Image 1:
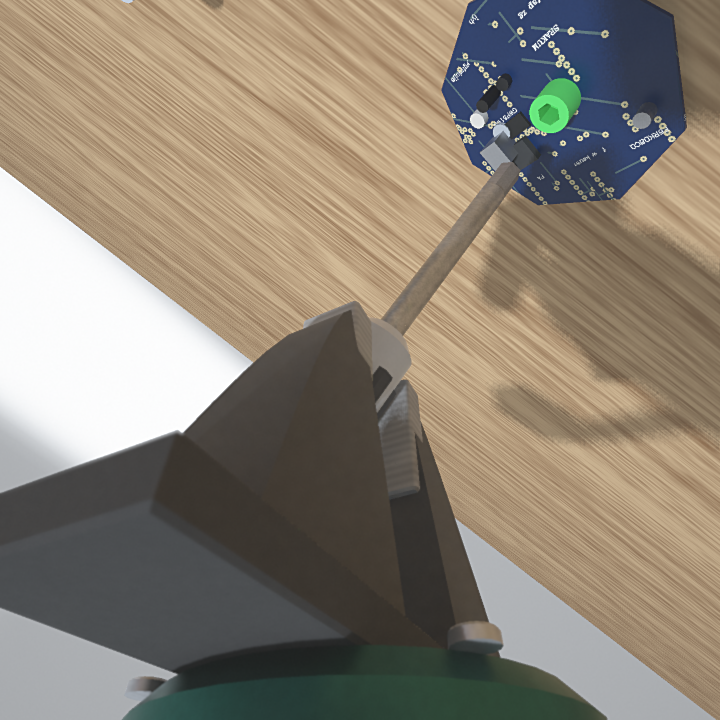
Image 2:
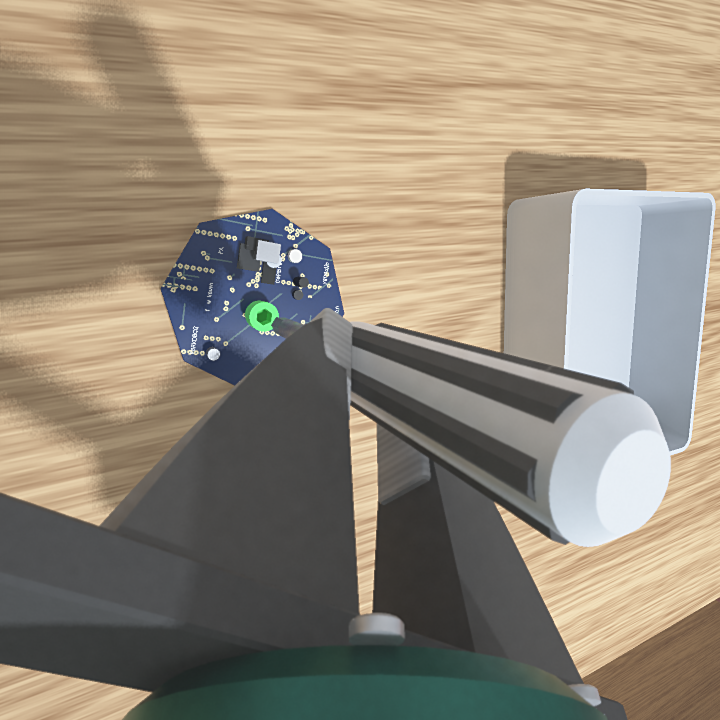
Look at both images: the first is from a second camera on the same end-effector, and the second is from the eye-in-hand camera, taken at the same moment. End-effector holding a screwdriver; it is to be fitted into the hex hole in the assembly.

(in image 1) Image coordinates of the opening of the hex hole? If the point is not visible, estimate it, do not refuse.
[548, 114]
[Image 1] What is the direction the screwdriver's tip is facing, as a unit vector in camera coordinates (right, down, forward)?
[0.57, -0.74, 0.36]
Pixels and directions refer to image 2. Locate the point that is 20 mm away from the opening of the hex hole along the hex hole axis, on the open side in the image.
[277, 322]
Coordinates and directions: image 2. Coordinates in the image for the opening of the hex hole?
[264, 316]
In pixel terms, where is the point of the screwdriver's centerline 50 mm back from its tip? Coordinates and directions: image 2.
[332, 348]
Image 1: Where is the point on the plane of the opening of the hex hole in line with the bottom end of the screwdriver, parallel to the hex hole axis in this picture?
[551, 116]
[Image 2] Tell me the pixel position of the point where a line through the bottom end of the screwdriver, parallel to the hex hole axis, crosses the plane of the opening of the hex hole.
[262, 317]
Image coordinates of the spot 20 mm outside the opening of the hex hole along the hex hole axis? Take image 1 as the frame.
[517, 155]
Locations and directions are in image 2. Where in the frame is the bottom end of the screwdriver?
[279, 325]
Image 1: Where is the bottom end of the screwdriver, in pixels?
[510, 170]
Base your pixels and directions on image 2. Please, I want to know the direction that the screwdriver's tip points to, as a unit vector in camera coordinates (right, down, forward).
[-0.42, -0.16, 0.89]
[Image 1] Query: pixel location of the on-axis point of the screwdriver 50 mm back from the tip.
[412, 300]
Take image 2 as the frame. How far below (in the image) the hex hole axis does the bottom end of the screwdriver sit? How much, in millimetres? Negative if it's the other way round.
0
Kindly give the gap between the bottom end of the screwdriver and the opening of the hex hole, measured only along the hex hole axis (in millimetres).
26 mm
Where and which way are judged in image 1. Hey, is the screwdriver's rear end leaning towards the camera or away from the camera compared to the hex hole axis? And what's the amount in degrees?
0 degrees
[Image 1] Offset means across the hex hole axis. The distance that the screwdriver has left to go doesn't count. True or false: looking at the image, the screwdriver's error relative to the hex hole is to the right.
True
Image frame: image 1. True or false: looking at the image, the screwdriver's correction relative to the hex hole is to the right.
False
